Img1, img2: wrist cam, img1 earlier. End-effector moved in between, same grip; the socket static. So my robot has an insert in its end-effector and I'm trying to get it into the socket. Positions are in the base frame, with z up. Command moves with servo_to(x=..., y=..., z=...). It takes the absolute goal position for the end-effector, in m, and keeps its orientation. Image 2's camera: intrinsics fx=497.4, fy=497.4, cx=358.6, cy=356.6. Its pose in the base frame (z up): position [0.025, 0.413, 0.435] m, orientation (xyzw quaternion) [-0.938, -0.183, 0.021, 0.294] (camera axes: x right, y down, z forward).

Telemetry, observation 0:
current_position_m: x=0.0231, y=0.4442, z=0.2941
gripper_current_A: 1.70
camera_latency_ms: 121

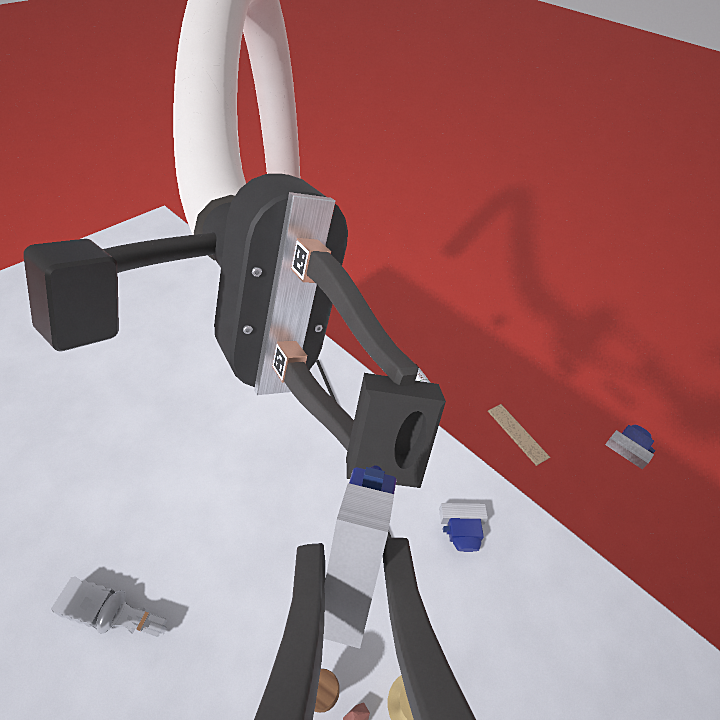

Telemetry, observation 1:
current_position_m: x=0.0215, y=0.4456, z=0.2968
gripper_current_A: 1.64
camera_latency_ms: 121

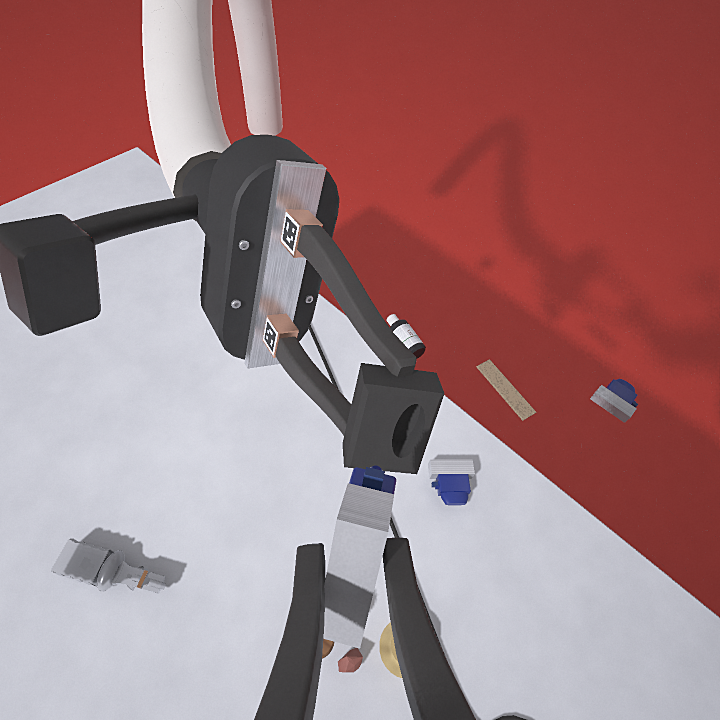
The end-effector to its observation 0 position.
servo_to(x=0.0231, y=0.4442, z=0.2941)

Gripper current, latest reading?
1.64 A
